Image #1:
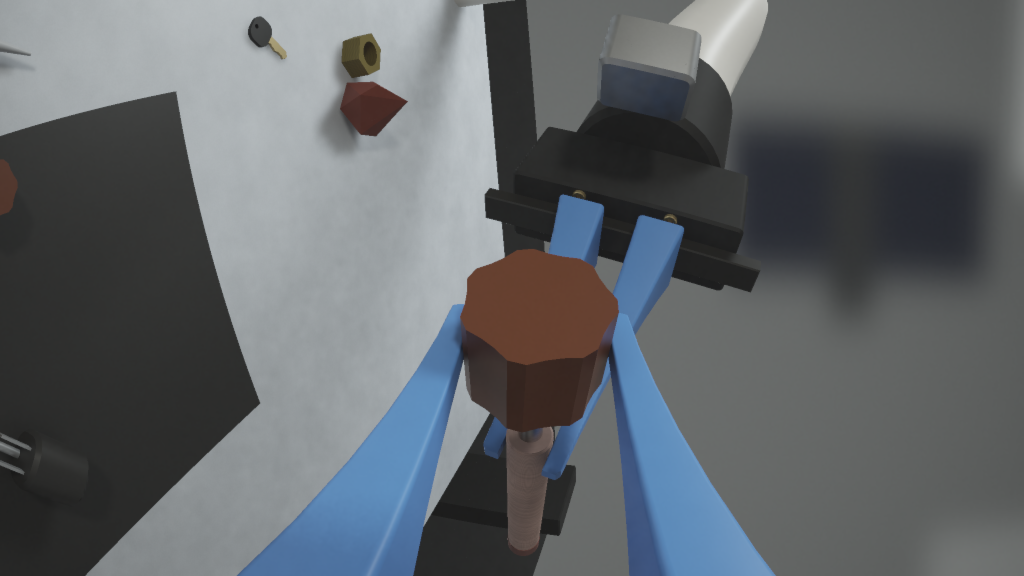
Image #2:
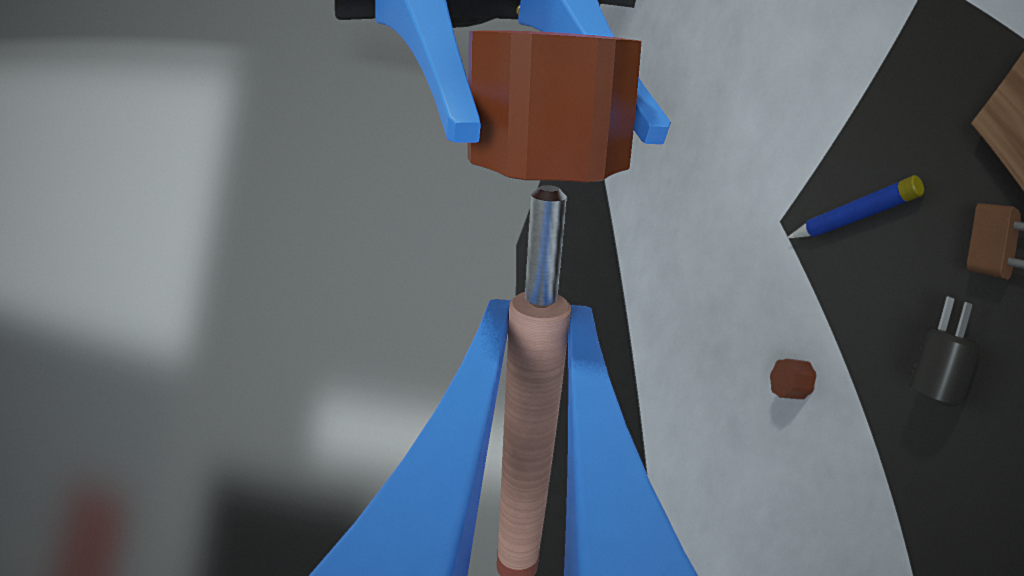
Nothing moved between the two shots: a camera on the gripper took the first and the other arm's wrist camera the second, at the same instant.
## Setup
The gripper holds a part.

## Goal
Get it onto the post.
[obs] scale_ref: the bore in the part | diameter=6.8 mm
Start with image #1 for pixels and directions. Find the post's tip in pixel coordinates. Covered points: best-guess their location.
(532, 382)

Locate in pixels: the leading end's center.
(533, 374)

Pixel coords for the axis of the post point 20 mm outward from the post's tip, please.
(536, 324)

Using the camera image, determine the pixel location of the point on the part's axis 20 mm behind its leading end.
(538, 311)

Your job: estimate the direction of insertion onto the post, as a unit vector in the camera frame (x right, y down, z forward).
[0.00, 0.70, 0.71]

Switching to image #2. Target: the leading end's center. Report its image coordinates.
(548, 159)

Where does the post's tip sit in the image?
(549, 188)

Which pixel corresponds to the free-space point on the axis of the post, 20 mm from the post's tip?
(556, 77)

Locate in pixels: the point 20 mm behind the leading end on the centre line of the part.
(554, 48)

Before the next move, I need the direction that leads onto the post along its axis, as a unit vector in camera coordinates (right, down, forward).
[-0.04, 0.88, 0.47]

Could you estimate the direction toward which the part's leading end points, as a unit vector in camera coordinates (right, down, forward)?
[-0.03, 0.88, 0.48]

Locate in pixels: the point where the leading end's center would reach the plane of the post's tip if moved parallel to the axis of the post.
(546, 186)

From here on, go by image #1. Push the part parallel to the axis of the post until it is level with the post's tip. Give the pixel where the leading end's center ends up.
(532, 387)

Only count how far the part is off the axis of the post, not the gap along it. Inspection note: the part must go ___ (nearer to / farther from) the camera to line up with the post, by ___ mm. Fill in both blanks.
Farther from, 1 mm
